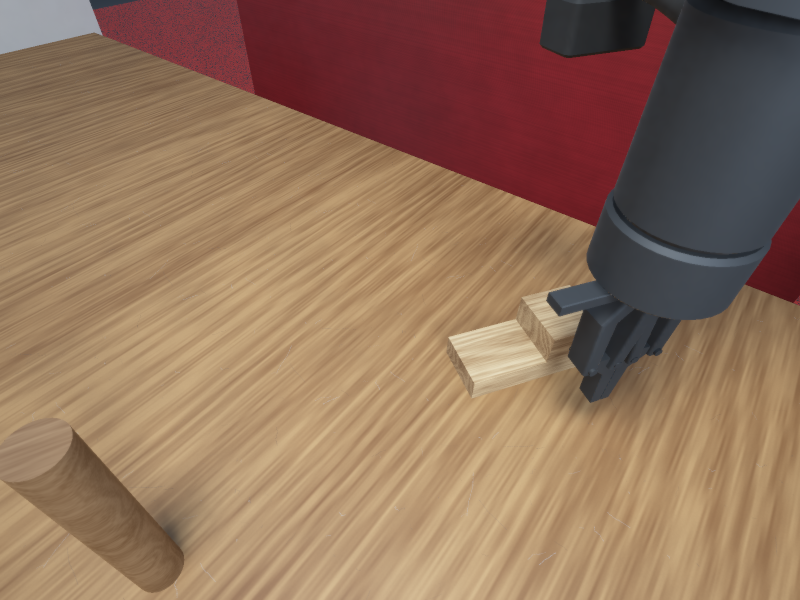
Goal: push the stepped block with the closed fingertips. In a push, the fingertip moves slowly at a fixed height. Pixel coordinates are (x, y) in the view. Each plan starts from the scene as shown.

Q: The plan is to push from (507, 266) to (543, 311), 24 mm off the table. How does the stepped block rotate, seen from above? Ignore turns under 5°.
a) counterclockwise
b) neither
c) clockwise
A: c

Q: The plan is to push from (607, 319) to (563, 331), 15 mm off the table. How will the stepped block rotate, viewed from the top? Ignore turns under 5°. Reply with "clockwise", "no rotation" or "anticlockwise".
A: no rotation

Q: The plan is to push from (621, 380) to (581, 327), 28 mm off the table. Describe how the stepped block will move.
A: It slides, and turns counterclockwise by about 15° (seen from above).

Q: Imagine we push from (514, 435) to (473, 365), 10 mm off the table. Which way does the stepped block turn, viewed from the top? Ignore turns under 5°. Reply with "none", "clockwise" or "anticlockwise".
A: clockwise

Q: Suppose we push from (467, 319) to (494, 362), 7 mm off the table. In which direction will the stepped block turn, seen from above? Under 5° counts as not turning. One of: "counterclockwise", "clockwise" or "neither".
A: counterclockwise

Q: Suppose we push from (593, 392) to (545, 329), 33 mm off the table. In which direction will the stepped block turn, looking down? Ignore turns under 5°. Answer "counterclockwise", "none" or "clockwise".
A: none
